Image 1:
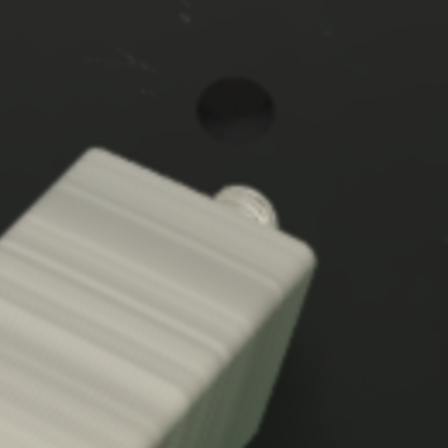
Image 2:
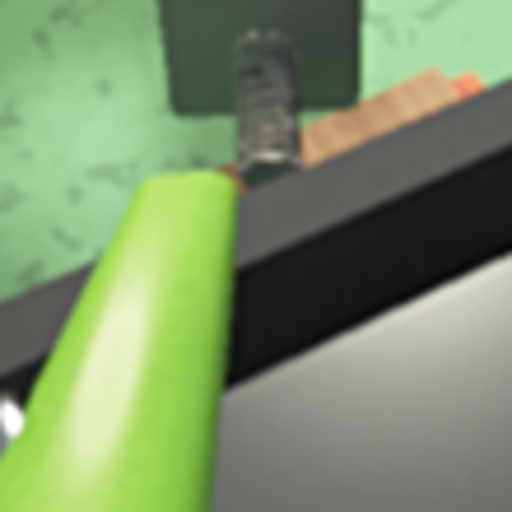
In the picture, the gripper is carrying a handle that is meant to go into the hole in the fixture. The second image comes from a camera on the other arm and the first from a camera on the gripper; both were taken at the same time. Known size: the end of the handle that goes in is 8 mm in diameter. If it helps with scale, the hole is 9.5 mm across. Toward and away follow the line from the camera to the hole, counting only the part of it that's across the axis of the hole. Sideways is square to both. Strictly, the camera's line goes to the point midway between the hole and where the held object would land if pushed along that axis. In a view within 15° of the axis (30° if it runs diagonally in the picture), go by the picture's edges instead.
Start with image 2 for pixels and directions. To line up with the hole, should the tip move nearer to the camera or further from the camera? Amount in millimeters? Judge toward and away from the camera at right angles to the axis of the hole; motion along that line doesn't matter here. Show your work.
Image 2: tip at [270, 176], hole at [367, 316]
Image 1: tip at [245, 217], hole at [235, 110]
Let g be the gap along the axis, d the offset away from image 2's camera, and s the offset to the right in image 2
s ≈ -0.3 mm
In image 2 it looks 19.8 mm out along the axis: 0.9 g - 0.45 d = 19.8
In image 1 it looks 11.7 mm out along the axis: 0.48 g + 0.7 d - 0.53 s = 11.7
Solving: g = 22.5 mm, d = 1.0 mm
Answer: 1.0 mm nearer
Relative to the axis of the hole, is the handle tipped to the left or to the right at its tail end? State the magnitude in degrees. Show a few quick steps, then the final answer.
Tip at [270, 176]
20 mm back along its center line: [263, 46]
If it were straight, that would be at [193, 60]
The difference has a component of 66.3 px to the right
At about 8.17 px/mm, that's 66.3 / 8.17 = 8.1 mm
Its tail end leans asin(8.1 / 20) = 24° that way, so its tip points to the left
Answer: 24 deg right
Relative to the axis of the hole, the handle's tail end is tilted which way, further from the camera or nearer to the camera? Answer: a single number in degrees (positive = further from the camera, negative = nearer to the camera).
9
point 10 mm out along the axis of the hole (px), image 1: [241, 152]
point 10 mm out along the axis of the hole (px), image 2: [323, 250]
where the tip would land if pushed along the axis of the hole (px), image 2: [367, 321]
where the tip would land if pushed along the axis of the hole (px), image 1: [233, 118]
